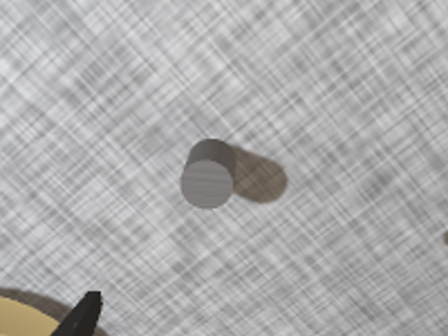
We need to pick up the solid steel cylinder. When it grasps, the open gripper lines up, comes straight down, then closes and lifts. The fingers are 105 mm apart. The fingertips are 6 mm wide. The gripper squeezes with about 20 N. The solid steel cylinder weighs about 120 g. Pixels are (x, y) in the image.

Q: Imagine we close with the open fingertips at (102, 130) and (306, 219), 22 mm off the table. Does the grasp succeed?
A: Yes
